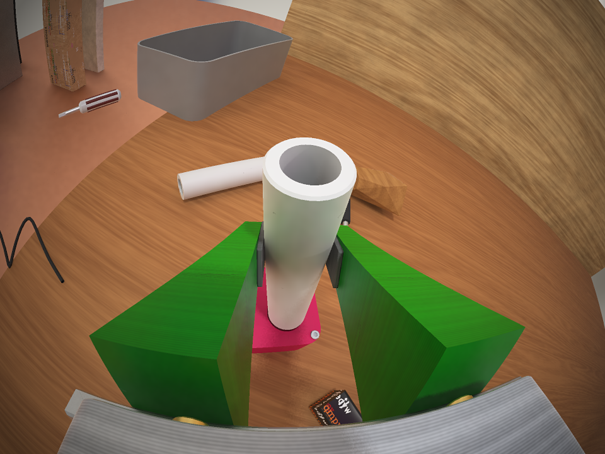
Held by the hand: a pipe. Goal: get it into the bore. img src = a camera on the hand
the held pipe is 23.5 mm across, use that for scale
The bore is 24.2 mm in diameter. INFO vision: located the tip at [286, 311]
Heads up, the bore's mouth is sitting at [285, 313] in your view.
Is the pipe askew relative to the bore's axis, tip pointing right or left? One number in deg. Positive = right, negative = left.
13
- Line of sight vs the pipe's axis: 17°
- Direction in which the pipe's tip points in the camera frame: [-0.10, 0.58, 0.81]
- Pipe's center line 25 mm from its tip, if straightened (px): [299, 299]
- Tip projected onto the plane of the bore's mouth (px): [285, 313]
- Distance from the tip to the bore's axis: 0 mm
